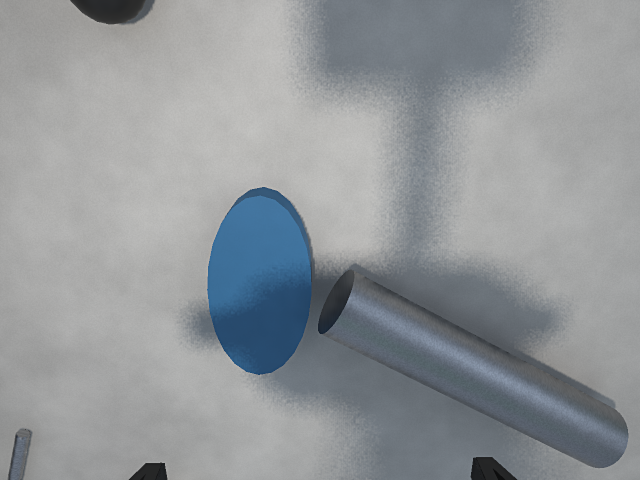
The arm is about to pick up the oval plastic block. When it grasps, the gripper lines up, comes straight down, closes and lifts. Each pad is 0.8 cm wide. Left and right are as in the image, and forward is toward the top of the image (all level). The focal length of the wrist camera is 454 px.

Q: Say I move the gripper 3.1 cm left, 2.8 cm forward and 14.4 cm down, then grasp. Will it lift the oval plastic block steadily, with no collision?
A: Yes
